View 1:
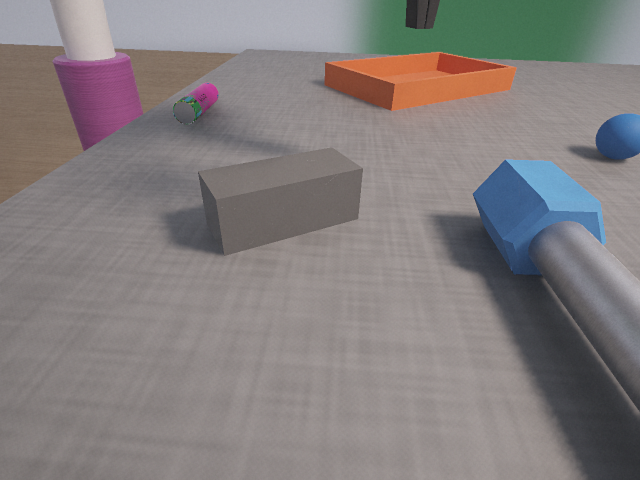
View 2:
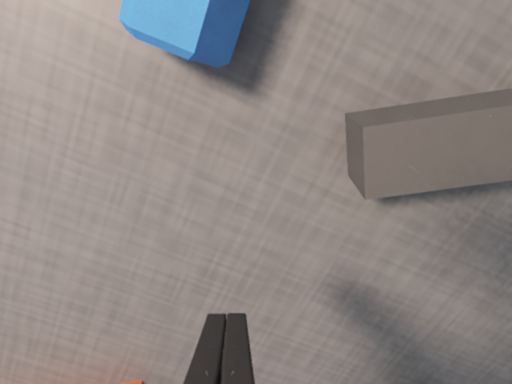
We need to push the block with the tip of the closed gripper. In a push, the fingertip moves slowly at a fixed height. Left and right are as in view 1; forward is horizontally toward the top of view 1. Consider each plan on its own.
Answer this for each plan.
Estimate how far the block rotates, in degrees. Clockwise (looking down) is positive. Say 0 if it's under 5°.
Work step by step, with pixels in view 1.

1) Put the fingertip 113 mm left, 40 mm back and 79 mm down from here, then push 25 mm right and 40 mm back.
Center of mass: (283, 196)
Path: (219, 181) to (252, 217)
Looking along the push, its line passes 20 mm right of the center of mass.
Pushing on the right turns it counterclockwise.
Answer: -34

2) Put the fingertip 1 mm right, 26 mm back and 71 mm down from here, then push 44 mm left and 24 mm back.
Center of mass: (283, 196)
Path: (409, 164) to (339, 179)
Looking along the push, its line passes 1 mm left of the center of mass.
That leaves almost no lever to turn it.
Answer: 0

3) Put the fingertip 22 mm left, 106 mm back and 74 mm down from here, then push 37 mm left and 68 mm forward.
Center of mass: (283, 196)
Path: (392, 242) to (312, 175)
Looking along the push, its line passes 26 mm right of the center of mass.
Pushing on the right turns it counterclockwise.
Answer: -46
